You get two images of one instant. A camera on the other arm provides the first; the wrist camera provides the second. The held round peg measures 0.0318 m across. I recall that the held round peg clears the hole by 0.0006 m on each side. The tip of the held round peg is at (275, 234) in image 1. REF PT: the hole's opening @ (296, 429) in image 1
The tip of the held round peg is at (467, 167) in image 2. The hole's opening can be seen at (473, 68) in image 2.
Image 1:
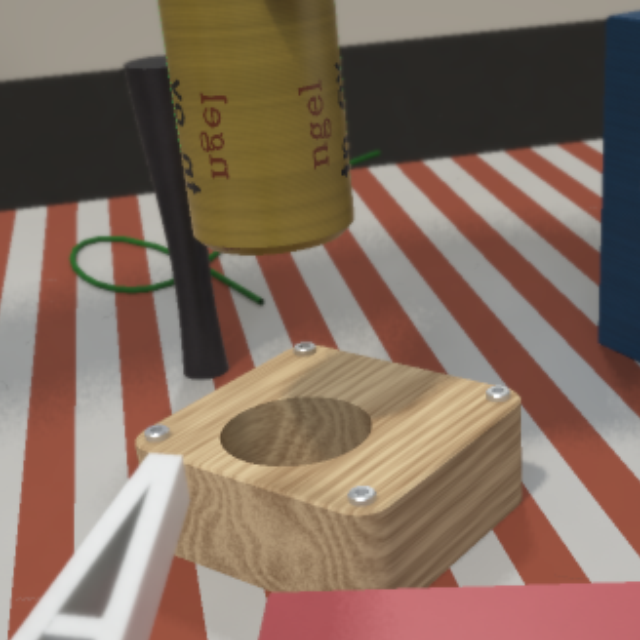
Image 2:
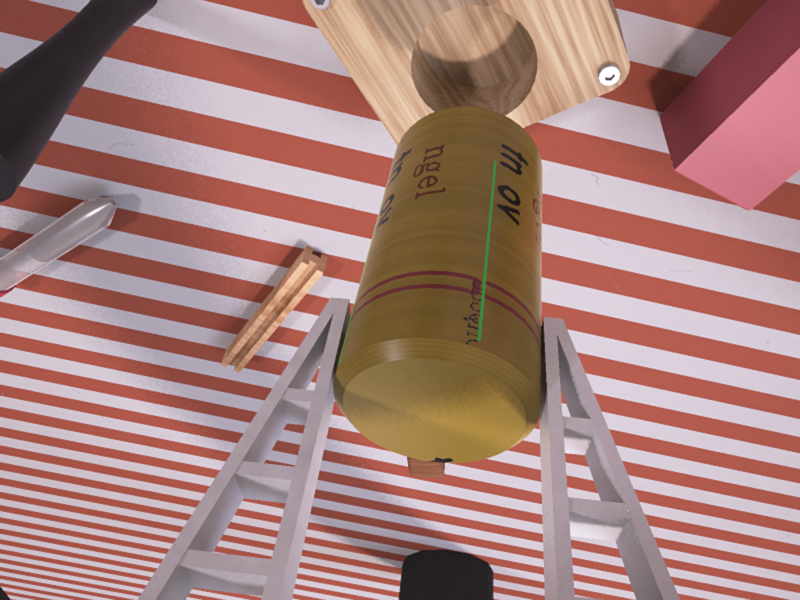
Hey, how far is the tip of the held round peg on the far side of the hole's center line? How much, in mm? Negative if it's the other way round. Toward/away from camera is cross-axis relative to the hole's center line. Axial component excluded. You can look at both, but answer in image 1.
0
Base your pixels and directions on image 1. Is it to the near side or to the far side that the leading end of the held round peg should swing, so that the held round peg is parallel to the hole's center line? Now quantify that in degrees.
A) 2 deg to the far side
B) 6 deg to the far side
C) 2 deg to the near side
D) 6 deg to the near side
A
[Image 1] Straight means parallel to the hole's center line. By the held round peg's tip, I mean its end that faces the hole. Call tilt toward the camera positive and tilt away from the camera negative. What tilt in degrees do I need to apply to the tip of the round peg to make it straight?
-2°
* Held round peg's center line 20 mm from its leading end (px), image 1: (262, 131)
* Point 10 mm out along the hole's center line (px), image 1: (291, 387)
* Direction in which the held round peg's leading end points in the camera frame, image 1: [0.08, 0.89, 0.45]
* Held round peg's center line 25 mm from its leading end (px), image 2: (456, 244)
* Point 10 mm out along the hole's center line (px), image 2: (471, 88)
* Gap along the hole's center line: 44 mm
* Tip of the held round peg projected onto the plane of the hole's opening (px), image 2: (474, 68)
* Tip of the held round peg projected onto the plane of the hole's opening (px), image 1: (297, 430)
